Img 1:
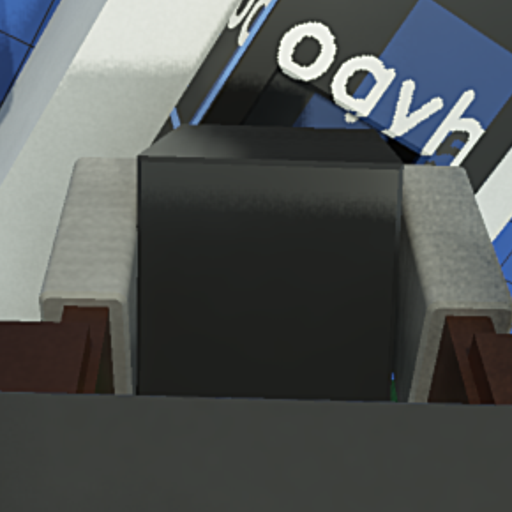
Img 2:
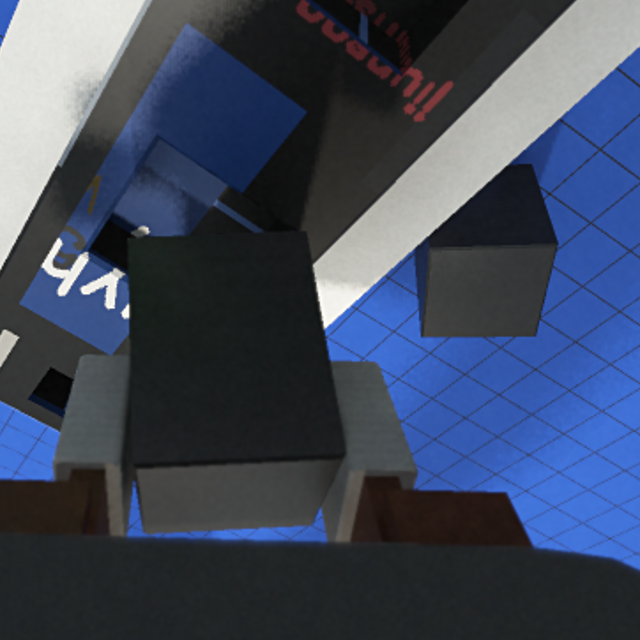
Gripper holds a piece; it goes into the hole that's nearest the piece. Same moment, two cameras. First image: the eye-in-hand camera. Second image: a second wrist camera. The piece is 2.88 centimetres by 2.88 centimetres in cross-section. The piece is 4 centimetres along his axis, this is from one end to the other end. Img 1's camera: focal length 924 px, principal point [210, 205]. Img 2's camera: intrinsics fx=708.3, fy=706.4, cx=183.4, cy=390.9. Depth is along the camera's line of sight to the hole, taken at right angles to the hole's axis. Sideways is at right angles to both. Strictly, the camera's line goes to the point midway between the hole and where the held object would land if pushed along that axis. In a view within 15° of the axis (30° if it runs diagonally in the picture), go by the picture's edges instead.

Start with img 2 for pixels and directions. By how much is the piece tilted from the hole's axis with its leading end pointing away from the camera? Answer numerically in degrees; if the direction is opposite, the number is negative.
-12
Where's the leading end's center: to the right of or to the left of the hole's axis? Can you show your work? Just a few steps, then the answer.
Leading end at [213, 286], hole at [185, 244]
Gap along the axis ≈ 11.7 mm
Pushed straight in, it lands at [223, 249]
Its miss has a component of 37.7 px to the right
Scale that way ≈ 5.26 px/mm
Offset = 37.7 / 5.26 = 7.2 mm
Final answer: right
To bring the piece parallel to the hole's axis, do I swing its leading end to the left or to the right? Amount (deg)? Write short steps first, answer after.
Leading end at [213, 286]
30 mm back along its center line: [227, 438]
If it were straight, that would be at [183, 407]
The difference has a component of 53.4 px to the right
At about 6.51 px/mm, that's 53.4 / 6.51 = 8.2 mm
Its back end leans asin(8.2 / 30) = 16° that way, so its leading end points to the left
Final answer: 16° right
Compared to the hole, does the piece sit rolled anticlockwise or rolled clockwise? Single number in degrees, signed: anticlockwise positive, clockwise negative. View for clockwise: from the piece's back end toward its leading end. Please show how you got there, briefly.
Across its leading end, its midline runs from [136, 290] to [290, 283]
Matched to the hole, that would run from [145, 263] to [275, 307]
So it's rolled about 31° anticlockwise
Final answer: 31
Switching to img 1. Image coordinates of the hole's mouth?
[303, 189]
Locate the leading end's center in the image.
[274, 220]
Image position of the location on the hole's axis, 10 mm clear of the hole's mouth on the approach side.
[317, 215]
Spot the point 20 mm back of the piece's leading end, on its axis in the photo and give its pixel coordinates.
[270, 249]
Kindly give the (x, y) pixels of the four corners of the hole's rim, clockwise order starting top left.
[280, 72], [423, 157], [324, 292], [182, 221]
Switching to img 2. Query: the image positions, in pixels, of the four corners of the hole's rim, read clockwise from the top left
[158, 141], [294, 233], [207, 327], [85, 254]
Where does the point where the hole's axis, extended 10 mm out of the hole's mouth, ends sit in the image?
[175, 275]
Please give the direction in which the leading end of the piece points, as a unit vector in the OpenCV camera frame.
[-0.05, -0.87, 0.49]
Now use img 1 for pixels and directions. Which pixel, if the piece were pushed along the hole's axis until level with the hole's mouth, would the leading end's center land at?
[260, 189]
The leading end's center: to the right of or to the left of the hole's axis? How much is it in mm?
6.3 mm left
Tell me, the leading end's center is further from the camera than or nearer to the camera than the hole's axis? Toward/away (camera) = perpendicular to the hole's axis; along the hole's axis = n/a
nearer
